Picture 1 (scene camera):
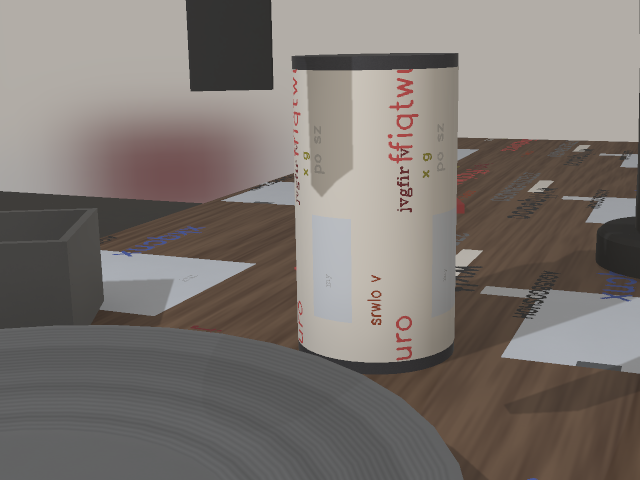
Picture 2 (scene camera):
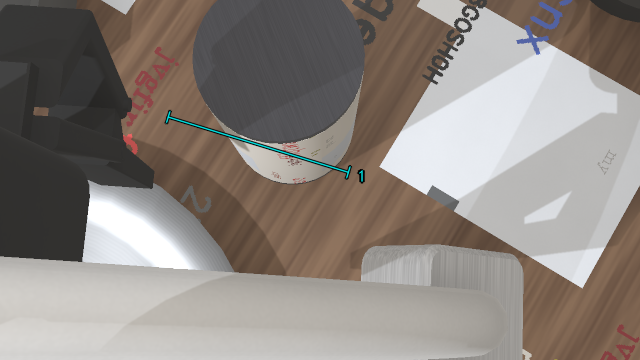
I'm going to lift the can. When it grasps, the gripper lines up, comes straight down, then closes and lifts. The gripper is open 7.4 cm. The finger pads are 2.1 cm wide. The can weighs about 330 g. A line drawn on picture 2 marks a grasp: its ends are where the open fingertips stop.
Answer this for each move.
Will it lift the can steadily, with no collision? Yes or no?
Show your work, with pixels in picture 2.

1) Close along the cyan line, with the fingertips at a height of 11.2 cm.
Open fingertips: (168, 117) and (348, 172)
Way in: clear.
The fingers overlap it by 1.0 cm from their tips.
They meet a corner or a slope.
That's too steep for friction to hold.
Answer: No
